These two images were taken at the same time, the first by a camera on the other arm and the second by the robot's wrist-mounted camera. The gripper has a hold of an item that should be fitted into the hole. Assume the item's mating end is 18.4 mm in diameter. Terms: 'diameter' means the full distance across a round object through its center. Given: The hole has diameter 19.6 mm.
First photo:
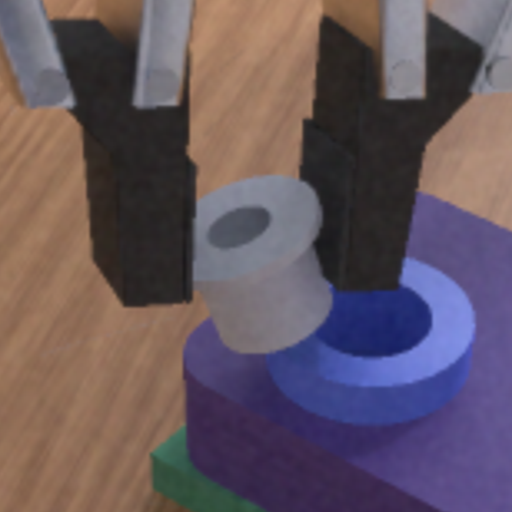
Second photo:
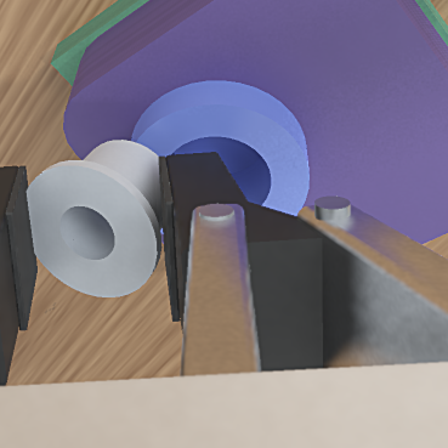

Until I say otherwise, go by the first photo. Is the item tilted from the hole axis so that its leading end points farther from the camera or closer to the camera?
closer

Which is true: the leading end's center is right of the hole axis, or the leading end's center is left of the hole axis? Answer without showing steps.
left

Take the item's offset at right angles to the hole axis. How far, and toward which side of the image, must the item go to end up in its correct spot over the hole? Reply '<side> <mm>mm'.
right 15mm

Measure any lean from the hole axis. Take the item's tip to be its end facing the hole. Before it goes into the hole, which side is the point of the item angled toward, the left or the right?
It's angled toward the right.

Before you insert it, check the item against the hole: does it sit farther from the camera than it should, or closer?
Closer
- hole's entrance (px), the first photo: [370, 317]
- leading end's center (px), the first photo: [275, 314]
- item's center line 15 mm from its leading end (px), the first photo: [243, 237]
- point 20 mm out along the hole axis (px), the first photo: [376, 213]
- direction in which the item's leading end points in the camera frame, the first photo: [0.32, 0.65, 0.69]
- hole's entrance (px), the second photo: [215, 181]
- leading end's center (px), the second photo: [129, 186]
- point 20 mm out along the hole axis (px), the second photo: [212, 255]
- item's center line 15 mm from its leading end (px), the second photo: [92, 227]
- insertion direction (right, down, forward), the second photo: [0.15, -0.57, 0.81]
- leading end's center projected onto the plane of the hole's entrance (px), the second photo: [131, 175]
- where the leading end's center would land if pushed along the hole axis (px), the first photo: [275, 330]
